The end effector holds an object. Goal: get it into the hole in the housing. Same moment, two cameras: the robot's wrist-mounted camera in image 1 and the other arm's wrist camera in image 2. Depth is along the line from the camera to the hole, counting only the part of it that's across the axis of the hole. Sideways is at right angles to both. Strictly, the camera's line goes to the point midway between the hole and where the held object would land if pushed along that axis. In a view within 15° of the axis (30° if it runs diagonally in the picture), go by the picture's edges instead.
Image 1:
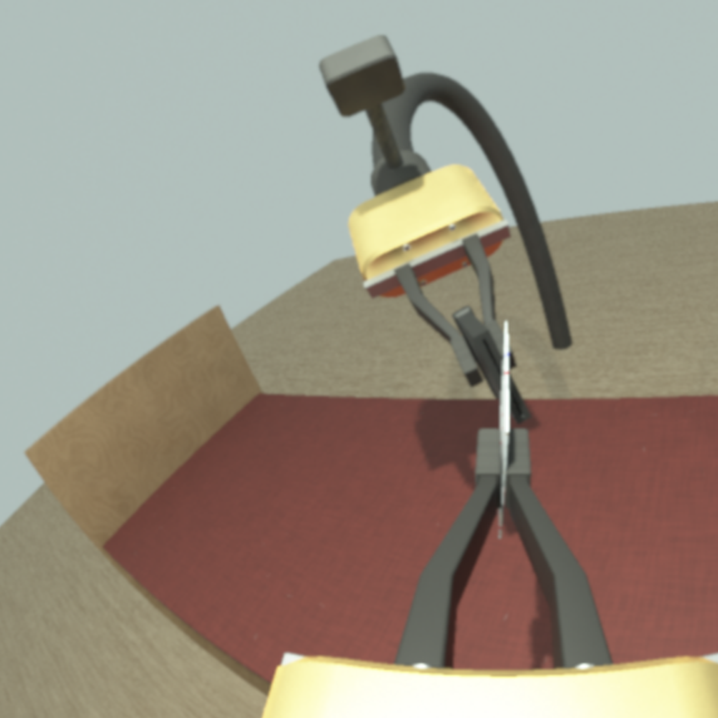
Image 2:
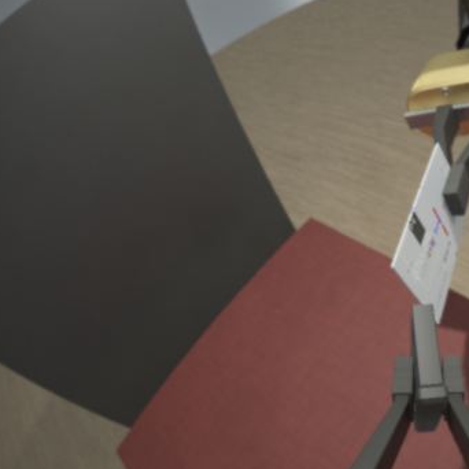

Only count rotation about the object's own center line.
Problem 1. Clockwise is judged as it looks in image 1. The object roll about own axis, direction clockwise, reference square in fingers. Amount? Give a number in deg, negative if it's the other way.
2.7

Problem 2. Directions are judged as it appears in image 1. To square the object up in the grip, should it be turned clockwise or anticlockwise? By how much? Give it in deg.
2.7° anticlockwise

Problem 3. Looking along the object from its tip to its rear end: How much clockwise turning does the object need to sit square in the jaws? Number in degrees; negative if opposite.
2.7

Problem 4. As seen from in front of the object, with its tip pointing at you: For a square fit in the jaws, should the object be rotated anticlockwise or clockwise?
Clockwise
